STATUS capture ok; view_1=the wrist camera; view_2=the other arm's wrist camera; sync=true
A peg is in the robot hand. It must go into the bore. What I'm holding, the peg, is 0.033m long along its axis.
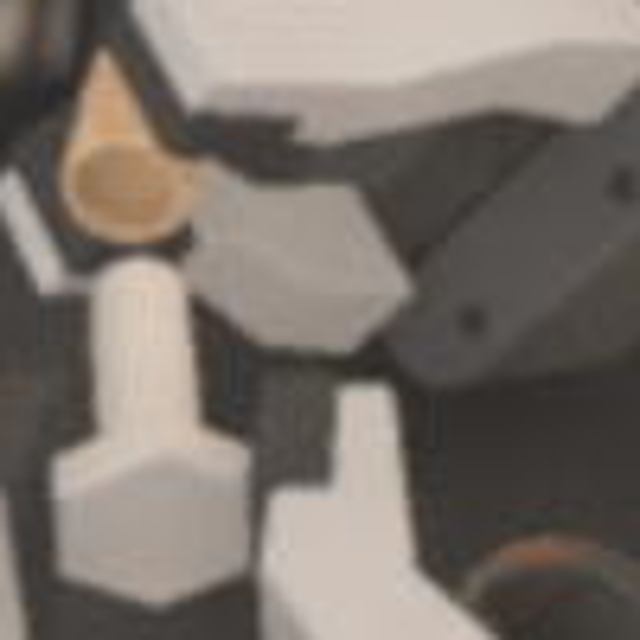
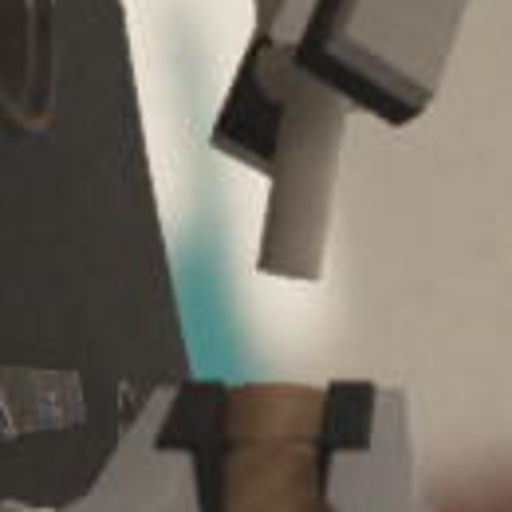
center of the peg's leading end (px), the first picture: (137, 296)
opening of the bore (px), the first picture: (124, 193)
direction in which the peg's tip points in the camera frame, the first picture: [-0.20, -0.69, 0.70]
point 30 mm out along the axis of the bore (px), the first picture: (80, 382)
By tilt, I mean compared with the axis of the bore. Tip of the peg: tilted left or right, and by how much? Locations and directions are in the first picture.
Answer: Left by 10°
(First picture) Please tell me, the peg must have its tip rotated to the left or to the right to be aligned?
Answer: To the right.
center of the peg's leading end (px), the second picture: (287, 274)
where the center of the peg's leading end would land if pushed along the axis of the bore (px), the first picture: (158, 198)
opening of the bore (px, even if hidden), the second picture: (276, 389)
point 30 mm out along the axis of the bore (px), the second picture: (284, 197)
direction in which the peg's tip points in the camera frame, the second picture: [-0.14, 0.99, 0.00]
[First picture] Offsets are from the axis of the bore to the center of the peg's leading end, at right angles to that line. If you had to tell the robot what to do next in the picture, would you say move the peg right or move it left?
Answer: I'd say move it left.
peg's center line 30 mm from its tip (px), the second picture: (320, 82)
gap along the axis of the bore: 16.5 mm
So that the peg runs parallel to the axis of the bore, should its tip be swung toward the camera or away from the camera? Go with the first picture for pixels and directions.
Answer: toward
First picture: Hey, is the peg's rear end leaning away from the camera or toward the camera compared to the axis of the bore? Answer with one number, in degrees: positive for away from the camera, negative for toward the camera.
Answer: -5
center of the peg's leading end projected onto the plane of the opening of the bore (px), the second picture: (284, 385)
